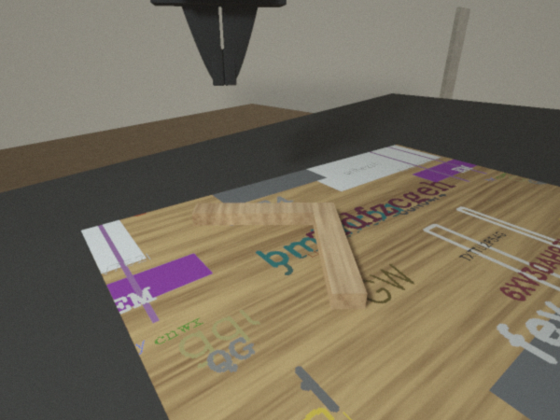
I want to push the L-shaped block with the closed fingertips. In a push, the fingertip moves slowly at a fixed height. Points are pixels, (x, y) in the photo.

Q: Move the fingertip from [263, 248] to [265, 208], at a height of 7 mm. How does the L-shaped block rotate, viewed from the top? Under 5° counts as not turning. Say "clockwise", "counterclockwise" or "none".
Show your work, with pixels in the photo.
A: In the photo, it goes mostly up.
The center of mass is at [293, 229].
The push's line passes left of the center of mass.
Pushing up, left of the center of mass, turns it clockwise.
Answer: clockwise
